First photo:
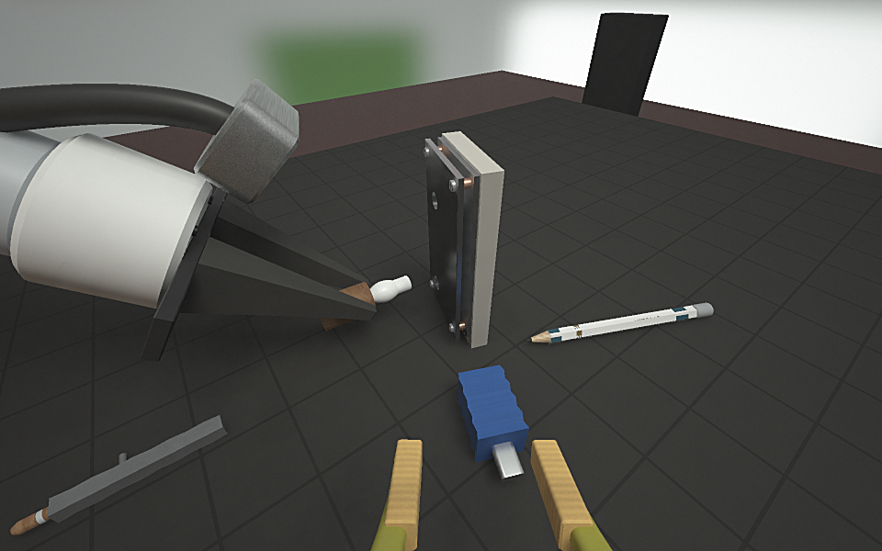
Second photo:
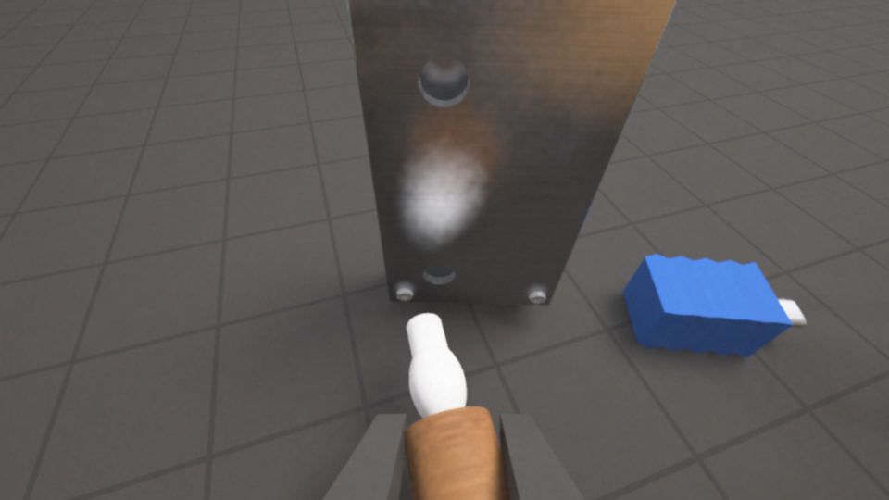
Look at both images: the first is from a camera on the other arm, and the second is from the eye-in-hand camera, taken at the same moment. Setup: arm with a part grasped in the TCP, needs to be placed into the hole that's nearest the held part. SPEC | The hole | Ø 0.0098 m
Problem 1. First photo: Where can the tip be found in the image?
(408, 282)

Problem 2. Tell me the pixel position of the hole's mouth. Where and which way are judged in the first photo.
(436, 282)

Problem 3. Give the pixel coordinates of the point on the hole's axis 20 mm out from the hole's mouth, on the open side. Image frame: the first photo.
(407, 288)

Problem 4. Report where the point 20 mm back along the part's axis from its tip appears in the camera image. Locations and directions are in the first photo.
(380, 292)

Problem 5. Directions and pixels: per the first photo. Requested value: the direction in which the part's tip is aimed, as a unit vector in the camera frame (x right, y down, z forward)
[0.86, -0.33, 0.40]

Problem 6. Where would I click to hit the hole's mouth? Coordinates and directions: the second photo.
(439, 274)

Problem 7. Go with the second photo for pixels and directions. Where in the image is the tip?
(423, 323)

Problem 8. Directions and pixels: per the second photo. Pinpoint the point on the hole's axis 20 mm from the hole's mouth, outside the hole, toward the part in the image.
(437, 332)

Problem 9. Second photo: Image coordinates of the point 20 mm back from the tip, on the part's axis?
(439, 393)

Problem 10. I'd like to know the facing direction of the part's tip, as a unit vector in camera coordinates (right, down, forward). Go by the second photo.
[-0.23, -0.72, 0.65]

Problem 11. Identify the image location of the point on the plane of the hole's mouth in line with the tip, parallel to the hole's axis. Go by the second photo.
(426, 271)

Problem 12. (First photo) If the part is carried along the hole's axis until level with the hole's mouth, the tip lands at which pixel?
(434, 276)

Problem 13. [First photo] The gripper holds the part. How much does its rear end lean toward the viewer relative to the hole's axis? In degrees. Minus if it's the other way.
11.1

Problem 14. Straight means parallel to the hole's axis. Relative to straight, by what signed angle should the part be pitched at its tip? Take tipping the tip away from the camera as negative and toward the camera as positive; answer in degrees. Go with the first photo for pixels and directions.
+11.1°

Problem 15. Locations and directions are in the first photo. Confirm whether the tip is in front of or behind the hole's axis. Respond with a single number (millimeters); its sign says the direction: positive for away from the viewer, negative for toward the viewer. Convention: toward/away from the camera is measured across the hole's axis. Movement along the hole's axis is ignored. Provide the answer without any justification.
2.0

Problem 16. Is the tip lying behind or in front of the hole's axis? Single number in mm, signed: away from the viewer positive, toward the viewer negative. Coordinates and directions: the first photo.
2.0

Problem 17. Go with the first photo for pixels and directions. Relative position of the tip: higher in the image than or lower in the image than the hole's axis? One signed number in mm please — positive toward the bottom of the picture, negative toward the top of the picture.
-3.9

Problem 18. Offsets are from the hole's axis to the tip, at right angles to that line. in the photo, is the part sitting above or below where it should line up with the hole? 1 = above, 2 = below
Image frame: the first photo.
1

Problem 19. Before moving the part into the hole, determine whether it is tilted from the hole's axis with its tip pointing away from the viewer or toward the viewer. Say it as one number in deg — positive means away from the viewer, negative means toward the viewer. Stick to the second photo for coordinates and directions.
0.8

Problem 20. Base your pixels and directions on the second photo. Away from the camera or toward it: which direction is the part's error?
Toward the camera.

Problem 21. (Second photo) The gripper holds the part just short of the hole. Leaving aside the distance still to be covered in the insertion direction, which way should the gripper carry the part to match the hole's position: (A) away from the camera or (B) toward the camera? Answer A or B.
A
